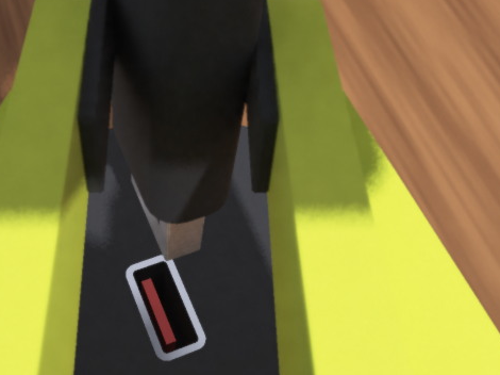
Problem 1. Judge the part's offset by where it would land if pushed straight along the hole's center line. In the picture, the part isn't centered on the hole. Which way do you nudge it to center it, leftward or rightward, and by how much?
Rightward, 0.9 mm
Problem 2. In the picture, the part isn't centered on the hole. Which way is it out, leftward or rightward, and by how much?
Leftward, 0.9 mm
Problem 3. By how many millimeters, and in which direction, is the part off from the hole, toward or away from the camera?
3.4 mm away from the camera
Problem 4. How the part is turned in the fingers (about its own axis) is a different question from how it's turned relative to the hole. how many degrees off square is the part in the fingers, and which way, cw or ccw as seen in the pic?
22° ccw
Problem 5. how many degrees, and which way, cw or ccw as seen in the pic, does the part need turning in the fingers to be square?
22° cw
